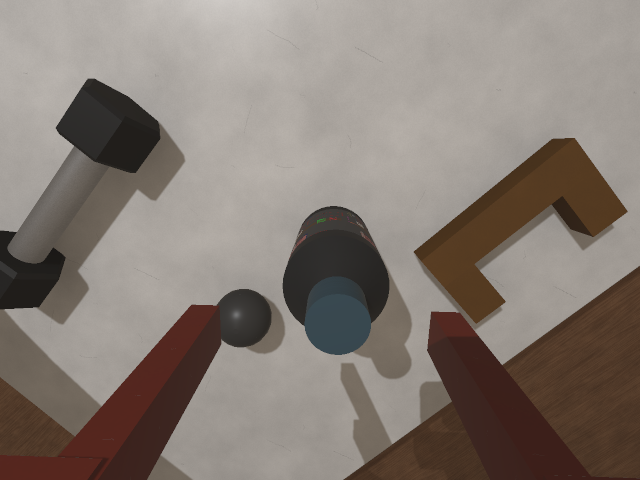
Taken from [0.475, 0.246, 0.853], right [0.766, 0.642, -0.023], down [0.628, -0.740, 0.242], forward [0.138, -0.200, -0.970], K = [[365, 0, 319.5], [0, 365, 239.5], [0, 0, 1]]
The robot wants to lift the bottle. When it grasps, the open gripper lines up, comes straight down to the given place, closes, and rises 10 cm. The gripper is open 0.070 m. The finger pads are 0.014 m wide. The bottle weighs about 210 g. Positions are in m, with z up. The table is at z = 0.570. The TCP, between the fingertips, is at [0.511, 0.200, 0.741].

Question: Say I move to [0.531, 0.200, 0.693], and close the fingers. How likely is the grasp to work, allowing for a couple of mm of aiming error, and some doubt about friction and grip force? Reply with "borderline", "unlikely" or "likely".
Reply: likely

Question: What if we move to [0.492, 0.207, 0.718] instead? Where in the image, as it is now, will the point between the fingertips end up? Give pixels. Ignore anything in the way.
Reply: [298, 256]

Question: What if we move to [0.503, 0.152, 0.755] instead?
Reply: [208, 436]
